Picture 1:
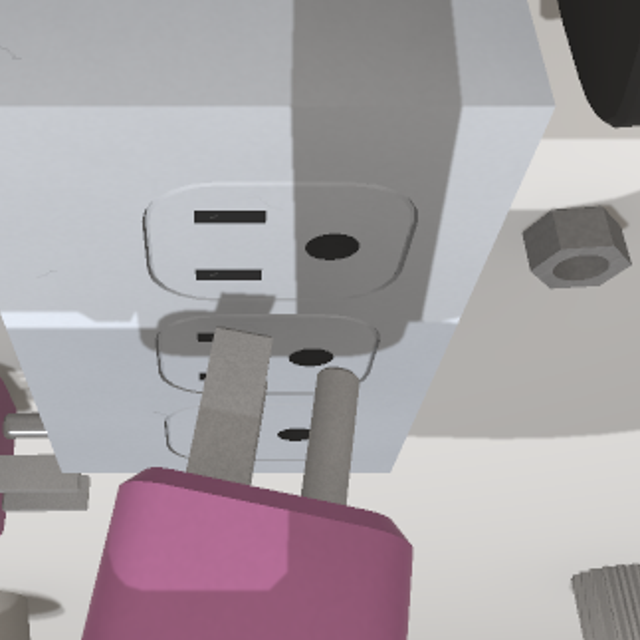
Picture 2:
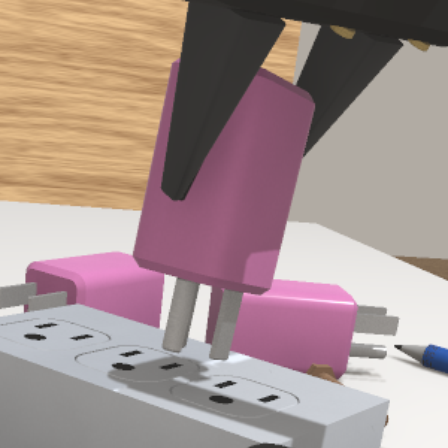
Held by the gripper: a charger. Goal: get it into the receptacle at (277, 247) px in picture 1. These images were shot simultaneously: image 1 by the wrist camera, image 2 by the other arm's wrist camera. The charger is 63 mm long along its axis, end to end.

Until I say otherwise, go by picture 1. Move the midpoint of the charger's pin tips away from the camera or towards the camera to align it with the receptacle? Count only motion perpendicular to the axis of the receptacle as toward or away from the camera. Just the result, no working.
towards
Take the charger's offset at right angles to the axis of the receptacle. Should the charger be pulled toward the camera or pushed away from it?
pulled
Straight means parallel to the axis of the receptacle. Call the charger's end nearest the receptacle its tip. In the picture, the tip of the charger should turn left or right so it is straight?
left
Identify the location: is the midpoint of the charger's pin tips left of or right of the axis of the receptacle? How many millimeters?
right, 0.5 mm
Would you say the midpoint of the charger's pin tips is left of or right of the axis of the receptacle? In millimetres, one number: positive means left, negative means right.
-0.5
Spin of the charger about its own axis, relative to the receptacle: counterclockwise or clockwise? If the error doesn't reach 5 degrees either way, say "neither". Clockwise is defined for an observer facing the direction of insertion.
neither
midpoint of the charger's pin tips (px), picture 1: [287, 363]
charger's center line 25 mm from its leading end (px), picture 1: [249, 606]
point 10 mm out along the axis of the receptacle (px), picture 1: [281, 336]
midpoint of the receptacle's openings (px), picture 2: [235, 395]
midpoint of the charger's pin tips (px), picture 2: [185, 352]
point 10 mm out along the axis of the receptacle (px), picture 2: [240, 353]
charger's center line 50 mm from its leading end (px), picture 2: [233, 134]
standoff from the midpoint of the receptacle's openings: 6.9 mm
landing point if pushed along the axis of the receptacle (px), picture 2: [181, 379]
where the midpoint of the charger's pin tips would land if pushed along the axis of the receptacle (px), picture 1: [284, 307]
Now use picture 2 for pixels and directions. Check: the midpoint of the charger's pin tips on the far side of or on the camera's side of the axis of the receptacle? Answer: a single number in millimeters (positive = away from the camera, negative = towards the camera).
6.7
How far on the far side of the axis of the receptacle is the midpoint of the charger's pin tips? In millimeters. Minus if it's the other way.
6.7
